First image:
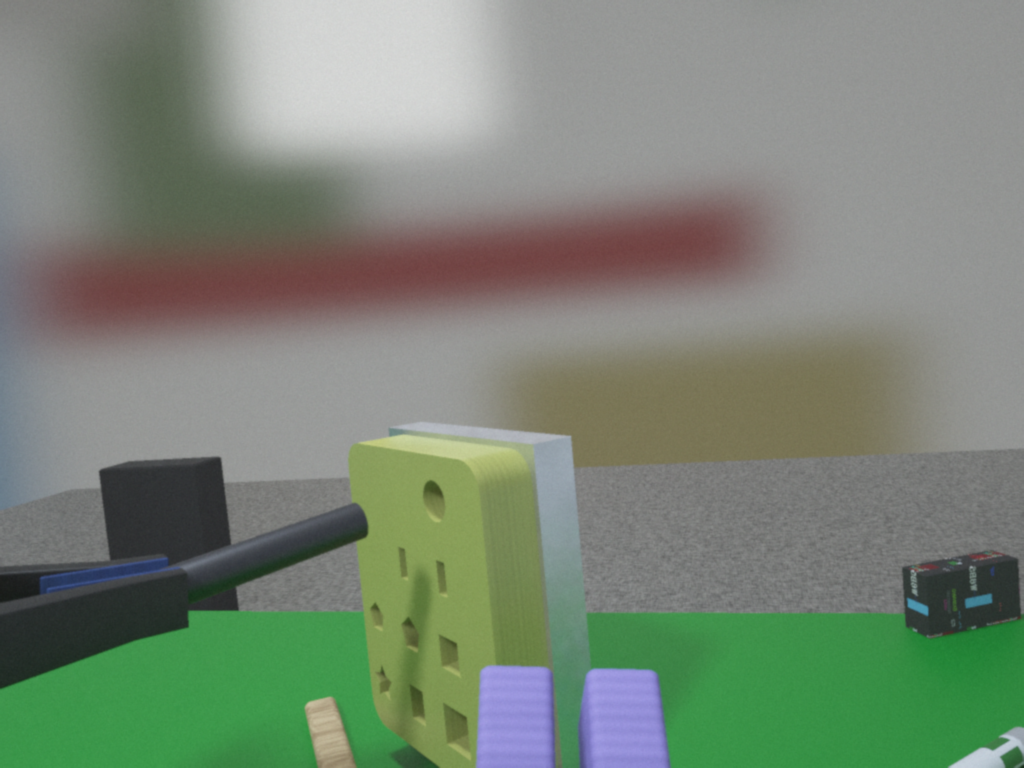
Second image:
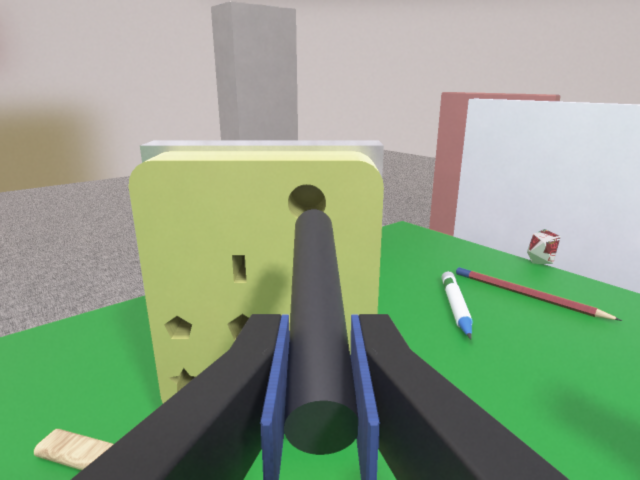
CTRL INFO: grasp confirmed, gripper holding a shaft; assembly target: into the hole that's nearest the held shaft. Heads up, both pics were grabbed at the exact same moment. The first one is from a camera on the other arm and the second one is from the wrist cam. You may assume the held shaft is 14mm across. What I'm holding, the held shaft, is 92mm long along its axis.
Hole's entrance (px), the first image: (433, 501)
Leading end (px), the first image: (359, 520)
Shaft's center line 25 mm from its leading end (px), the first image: (297, 542)
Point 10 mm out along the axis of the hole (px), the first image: (412, 506)
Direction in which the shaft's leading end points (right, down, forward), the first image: [0.77, -0.21, 0.60]
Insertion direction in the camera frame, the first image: [0.80, -0.11, 0.59]
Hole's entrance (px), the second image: (306, 203)
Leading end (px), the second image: (313, 227)
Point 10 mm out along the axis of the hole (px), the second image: (306, 209)
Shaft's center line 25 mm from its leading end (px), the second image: (314, 258)
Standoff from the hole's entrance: 35 mm
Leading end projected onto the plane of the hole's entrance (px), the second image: (314, 202)
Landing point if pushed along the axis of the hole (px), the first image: (438, 501)
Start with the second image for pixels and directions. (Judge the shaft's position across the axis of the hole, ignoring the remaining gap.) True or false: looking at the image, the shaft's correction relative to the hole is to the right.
False
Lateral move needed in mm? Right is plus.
-3 mm
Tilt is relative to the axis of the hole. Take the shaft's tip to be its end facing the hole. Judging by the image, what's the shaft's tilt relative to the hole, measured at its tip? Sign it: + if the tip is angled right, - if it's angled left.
-2°
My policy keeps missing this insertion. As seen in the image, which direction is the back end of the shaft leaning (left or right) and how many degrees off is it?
Right, 2 degrees
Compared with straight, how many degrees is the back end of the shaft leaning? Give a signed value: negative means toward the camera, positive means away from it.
+5°
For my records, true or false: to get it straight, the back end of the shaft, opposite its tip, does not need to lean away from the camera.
True
